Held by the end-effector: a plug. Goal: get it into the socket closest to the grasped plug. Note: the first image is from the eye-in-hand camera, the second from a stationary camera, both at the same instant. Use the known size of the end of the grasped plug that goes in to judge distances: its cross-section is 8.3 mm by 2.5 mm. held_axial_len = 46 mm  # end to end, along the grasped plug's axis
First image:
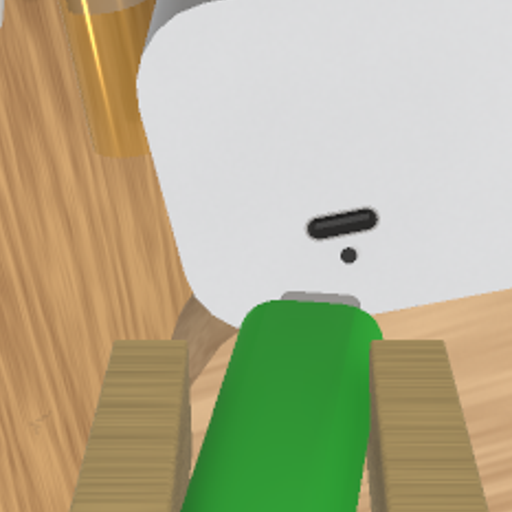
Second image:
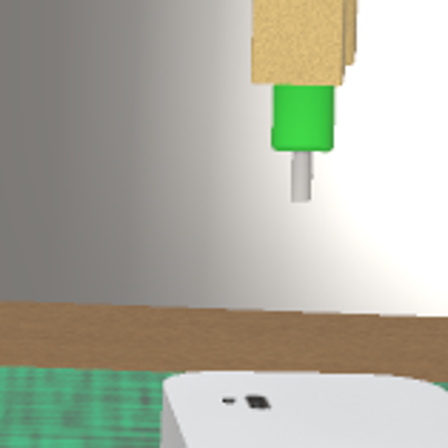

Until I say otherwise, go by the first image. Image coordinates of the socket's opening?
(342, 224)

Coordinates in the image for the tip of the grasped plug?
(320, 302)

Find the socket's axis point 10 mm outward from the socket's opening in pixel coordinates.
(344, 260)

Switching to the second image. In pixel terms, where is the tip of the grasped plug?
(300, 200)

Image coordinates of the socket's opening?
(257, 402)

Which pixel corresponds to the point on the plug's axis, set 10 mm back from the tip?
(303, 129)

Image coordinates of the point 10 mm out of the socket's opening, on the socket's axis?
(261, 334)

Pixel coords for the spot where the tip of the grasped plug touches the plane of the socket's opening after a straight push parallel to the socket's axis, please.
(289, 399)

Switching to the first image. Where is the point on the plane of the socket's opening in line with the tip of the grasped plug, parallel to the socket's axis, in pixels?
(316, 190)

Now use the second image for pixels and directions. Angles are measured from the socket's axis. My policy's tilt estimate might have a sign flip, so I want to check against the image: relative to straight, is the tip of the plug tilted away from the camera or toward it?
The tip is tilted toward the camera.

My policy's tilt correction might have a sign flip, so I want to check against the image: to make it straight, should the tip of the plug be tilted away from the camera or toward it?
The tip should be tilted away from the camera.

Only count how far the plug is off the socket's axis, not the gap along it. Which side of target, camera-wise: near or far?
Far.

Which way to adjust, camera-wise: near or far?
Near.

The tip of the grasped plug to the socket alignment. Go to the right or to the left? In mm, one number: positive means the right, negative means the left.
-4.6

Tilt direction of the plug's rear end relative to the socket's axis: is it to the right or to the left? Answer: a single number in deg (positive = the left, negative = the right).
1.1

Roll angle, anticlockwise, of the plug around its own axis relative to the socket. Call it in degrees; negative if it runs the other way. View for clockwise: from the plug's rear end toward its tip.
-12.3

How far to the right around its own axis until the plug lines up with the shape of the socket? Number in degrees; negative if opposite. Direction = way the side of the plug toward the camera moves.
12.3
